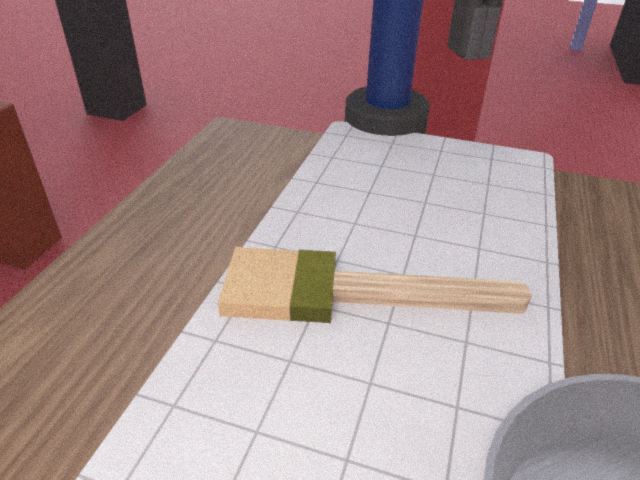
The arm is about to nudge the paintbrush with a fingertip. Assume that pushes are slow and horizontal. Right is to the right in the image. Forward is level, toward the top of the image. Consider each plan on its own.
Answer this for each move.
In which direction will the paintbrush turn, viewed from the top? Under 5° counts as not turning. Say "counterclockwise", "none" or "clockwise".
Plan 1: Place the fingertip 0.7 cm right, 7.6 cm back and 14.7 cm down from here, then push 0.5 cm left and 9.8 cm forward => counterclockwise
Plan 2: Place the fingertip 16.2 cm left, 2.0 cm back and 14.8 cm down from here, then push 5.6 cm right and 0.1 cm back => none
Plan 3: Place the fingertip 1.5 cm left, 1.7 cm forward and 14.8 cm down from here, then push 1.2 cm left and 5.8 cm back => clockwise
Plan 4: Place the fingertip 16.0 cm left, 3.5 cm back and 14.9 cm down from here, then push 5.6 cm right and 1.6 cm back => counterclockwise
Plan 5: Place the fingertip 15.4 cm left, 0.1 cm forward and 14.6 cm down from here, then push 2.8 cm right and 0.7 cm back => none
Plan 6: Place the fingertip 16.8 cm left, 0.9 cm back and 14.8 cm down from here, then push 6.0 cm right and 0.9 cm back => none
